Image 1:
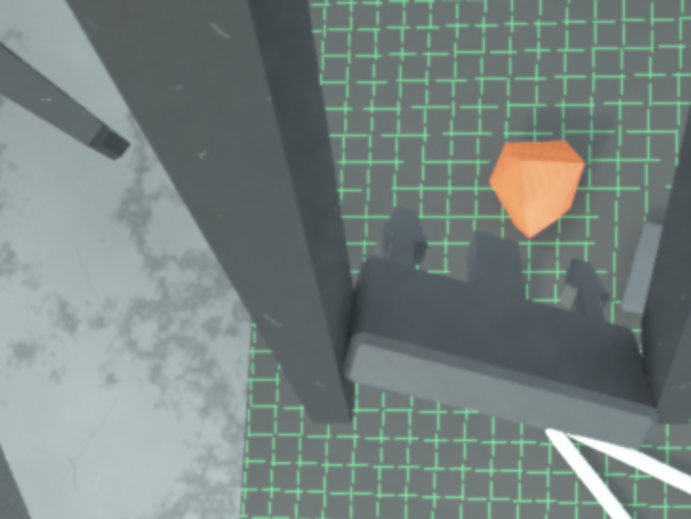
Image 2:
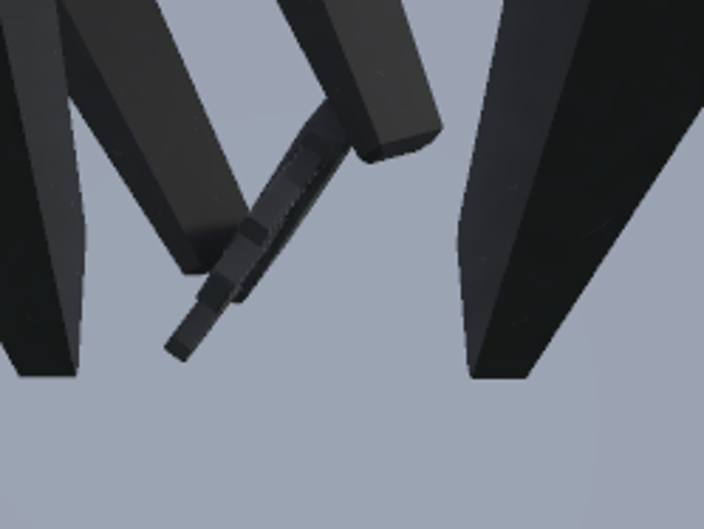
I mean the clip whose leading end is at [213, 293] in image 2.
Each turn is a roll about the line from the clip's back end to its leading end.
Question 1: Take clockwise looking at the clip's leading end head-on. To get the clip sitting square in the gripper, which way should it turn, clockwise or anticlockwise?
clockwise
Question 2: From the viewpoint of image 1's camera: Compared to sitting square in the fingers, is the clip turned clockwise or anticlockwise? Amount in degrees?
clockwise, 18 degrees
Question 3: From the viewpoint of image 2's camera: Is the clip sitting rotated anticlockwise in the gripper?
yes
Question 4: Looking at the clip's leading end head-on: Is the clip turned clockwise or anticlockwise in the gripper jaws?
anticlockwise
